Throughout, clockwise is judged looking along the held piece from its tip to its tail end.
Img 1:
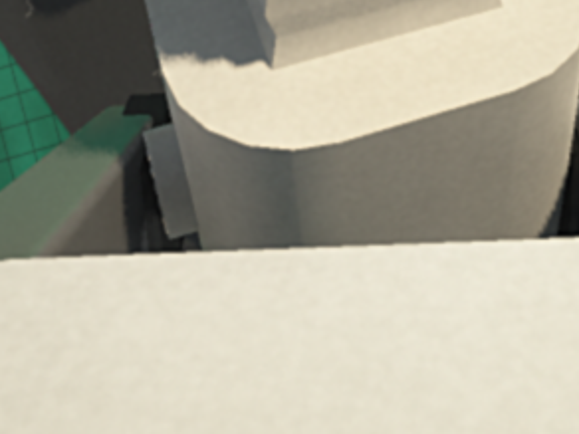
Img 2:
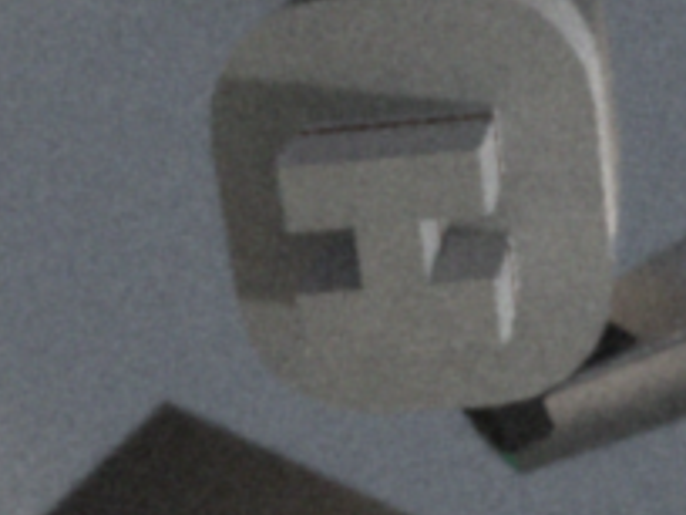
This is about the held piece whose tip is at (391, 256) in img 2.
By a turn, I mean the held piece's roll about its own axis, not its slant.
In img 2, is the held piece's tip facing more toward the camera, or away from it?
toward

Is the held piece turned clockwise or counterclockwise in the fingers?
clockwise
